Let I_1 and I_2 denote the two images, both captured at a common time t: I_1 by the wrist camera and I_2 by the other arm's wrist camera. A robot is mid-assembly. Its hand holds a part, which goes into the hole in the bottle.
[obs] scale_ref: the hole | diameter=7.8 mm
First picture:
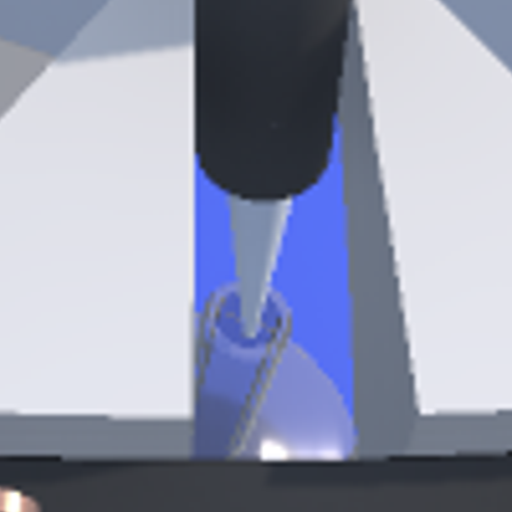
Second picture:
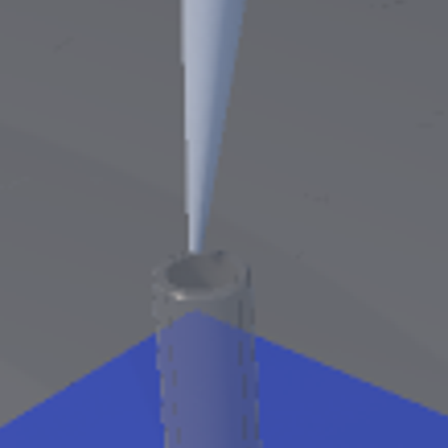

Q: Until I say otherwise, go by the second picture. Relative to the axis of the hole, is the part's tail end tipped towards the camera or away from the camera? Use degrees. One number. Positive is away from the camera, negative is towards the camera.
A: -1

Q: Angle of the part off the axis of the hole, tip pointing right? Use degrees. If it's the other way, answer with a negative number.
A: -7

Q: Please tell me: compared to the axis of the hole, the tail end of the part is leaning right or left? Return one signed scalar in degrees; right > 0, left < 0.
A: 7

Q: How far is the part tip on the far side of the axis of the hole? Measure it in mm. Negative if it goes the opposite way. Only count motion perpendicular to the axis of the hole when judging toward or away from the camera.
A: 2.6

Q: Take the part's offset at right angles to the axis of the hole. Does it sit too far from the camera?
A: Yes.
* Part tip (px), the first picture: (249, 333)
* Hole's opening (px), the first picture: (248, 318)
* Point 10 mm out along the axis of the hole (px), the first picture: (261, 277)
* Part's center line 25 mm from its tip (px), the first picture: (258, 212)
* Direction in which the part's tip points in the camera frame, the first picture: [-0.01, 0.69, 0.72]
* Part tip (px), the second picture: (195, 249)
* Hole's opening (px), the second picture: (201, 272)
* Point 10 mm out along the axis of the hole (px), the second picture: (196, 190)
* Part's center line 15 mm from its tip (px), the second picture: (204, 126)
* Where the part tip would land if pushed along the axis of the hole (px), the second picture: (196, 260)
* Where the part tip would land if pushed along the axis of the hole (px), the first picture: (247, 338)
